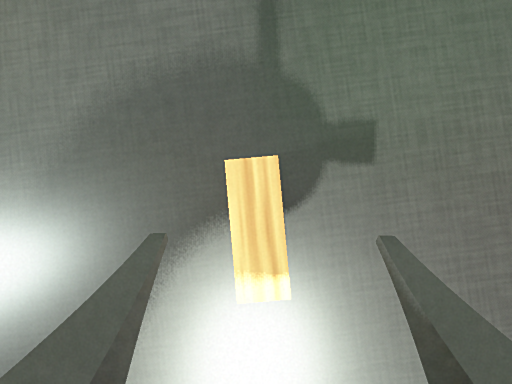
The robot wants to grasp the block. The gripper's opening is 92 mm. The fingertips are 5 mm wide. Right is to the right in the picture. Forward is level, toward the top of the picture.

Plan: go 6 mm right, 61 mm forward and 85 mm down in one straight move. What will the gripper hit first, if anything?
The block
